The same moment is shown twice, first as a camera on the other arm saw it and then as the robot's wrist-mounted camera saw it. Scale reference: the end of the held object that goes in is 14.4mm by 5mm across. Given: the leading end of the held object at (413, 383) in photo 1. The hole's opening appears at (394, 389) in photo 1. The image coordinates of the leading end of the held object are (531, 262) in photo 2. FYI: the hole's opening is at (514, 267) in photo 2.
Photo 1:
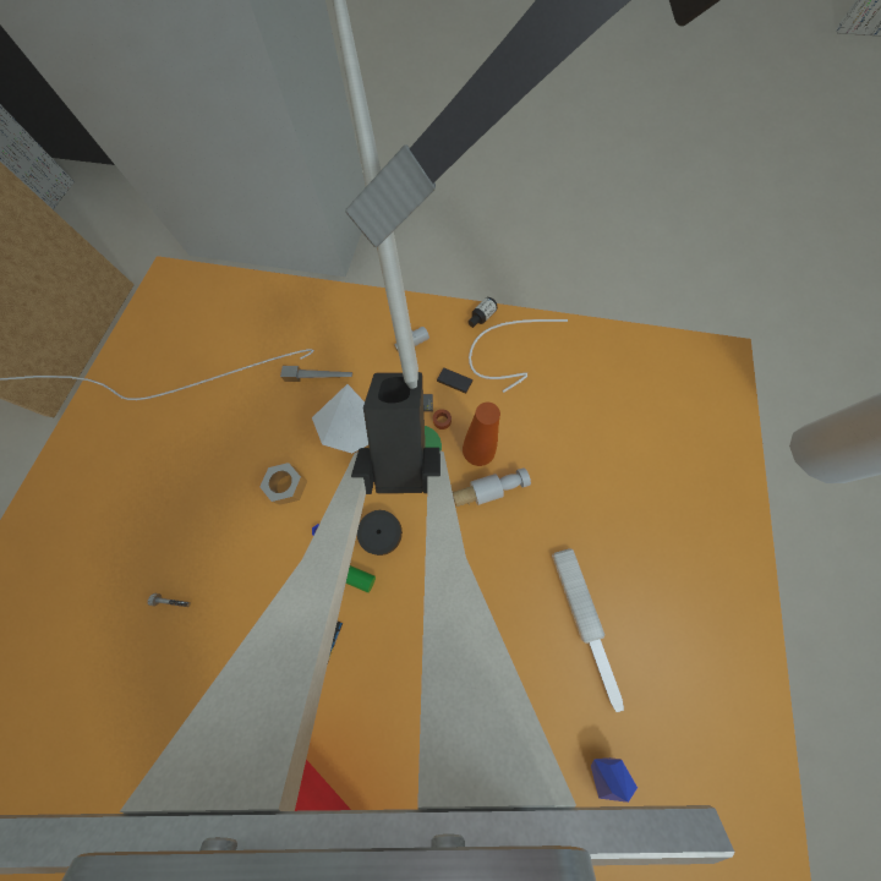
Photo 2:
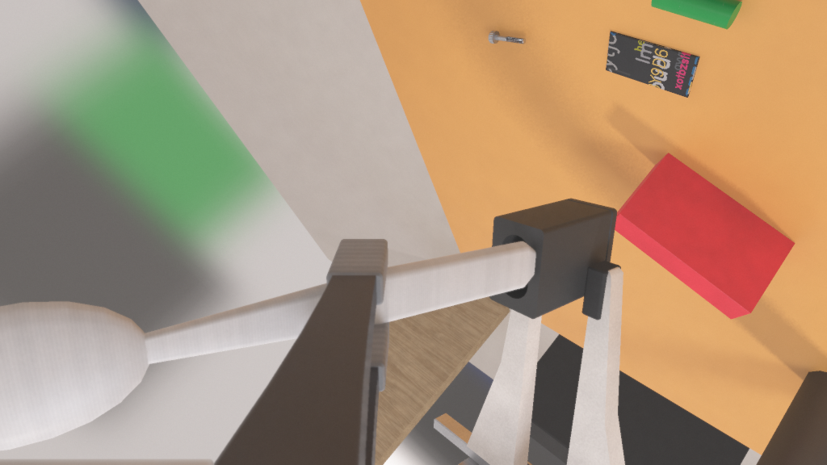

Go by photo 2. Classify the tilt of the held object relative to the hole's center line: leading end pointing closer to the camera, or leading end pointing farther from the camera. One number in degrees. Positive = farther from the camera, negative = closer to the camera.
-5.5
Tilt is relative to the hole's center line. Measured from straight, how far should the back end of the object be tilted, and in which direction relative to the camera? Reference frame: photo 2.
5.5°, toward the camera
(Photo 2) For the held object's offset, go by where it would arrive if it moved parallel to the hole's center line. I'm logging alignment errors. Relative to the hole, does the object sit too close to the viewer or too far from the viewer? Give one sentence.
It sits too close to the viewer.
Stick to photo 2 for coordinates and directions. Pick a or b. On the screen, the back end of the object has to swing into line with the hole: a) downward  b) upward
a
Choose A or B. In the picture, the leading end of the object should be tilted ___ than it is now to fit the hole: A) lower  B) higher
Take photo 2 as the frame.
B
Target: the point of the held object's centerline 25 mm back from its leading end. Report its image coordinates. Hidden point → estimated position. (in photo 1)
(400, 317)
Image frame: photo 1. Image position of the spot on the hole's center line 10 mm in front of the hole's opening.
(392, 364)
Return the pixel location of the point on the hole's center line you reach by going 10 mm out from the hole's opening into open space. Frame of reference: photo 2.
(492, 274)
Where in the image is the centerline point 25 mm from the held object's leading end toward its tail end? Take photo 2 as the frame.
(465, 277)
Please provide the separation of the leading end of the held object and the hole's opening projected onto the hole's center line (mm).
0.4
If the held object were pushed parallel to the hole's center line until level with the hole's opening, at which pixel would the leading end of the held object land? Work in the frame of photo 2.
(532, 262)
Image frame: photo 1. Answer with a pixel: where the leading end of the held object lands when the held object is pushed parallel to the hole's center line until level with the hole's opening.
(413, 384)
